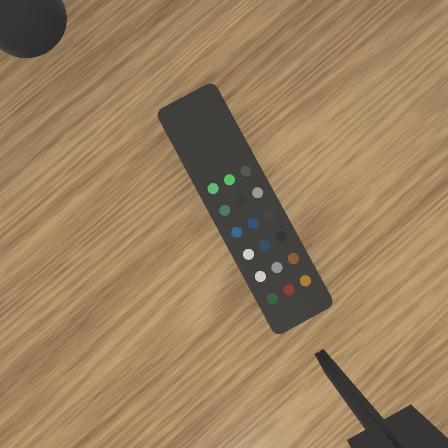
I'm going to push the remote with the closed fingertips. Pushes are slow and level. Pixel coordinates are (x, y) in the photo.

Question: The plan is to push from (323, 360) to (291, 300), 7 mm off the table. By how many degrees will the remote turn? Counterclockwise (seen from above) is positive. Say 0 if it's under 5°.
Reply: 0
